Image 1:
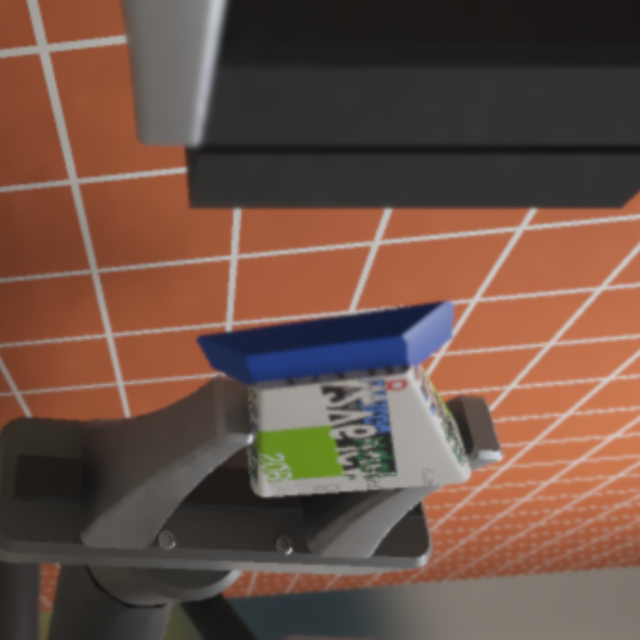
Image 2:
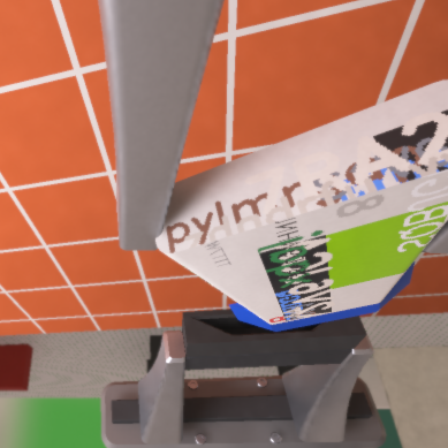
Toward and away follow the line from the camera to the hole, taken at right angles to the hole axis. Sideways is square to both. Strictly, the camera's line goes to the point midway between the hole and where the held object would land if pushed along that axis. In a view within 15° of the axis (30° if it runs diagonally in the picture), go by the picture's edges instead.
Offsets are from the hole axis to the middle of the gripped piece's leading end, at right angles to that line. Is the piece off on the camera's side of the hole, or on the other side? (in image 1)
the camera's side
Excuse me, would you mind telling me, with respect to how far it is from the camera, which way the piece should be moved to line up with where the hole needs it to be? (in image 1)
Farther from the camera
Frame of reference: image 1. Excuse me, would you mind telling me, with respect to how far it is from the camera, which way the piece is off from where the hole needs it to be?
Too near the camera
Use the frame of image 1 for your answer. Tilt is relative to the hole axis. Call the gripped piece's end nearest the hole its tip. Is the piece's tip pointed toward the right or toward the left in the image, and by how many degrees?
Toward the left, 19°
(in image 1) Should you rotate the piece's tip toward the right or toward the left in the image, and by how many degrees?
Toward the right, 19°
